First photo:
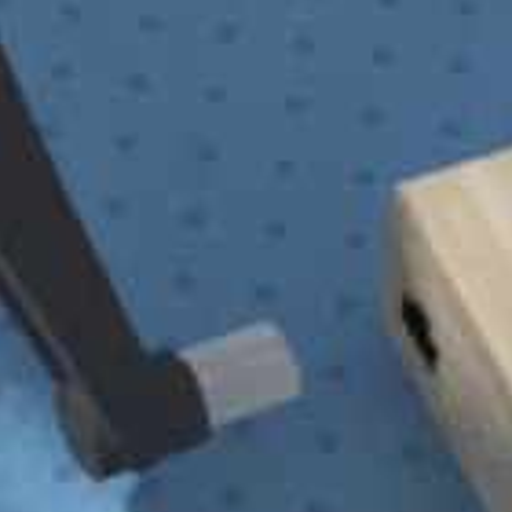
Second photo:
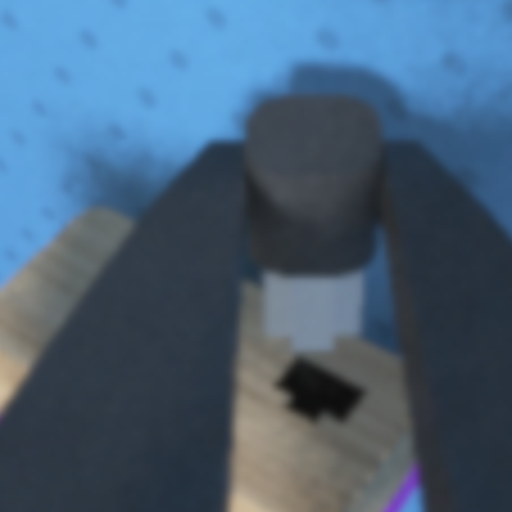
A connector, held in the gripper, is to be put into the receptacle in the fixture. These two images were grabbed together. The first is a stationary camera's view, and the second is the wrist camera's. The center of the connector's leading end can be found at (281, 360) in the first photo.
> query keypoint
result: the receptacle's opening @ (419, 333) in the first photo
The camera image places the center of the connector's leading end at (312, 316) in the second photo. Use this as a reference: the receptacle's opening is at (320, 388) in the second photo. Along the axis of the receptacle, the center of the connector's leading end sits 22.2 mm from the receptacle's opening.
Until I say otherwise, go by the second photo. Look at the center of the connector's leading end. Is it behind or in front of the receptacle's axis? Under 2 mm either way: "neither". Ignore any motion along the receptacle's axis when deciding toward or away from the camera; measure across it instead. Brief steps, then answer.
The second photo: tip at (312, 316), receptacle at (320, 388)
The first photo: tip at (281, 360), receptacle at (419, 333)
Let g be the gap along the axis, d the offset away from the second photo's camera, and s the offset to the right in the second photo
s ≈ -1.9 mm
In the second photo it looks 9.2 mm out along the axis: 0.55 g + 0.83 d + 0.01 s = 9.2
In the first photo it looks 19.9 mm out along the axis: 0.95 g + 0.17 d + 0.28 s = 19.9
Solving: g = 22.1 mm, d = -3.6 mm
Answer: In front

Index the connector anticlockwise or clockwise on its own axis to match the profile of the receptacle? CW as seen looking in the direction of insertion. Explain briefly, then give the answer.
Across its tip, its midline runs from (266, 317) to (358, 316)
Matched to the receptacle, that would run from (273, 298) to (352, 335)
So it's rolled about 33° anticlockwise
Answer: Clockwise

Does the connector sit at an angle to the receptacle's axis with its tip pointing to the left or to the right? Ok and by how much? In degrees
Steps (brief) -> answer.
Tip at (312, 316)
30 mm back along its center line: (313, 148)
If it were straight, that would be at (324, 153)
The difference has a component of 11.3 px to the left
At about 9.17 px/mm, that's 11.3 / 9.17 = 1.2 mm
Its rear end leans asin(1.2 / 30) = 2° that way, so its tip points to the right
Answer: 2° right
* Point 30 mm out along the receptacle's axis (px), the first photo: (230, 393)
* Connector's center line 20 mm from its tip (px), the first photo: (156, 405)
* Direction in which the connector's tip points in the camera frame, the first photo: [0.91, -0.31, 0.29]
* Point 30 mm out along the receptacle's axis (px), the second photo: (332, 257)
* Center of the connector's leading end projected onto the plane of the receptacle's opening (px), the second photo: (305, 409)
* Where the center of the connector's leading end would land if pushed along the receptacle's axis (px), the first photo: (421, 316)
